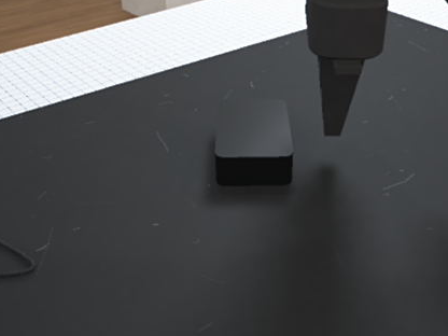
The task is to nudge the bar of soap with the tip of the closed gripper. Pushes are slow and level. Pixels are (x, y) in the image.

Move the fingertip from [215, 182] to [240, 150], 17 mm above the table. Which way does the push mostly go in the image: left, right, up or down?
up

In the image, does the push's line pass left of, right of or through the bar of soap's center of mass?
Through it

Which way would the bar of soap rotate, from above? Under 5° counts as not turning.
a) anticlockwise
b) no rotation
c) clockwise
b
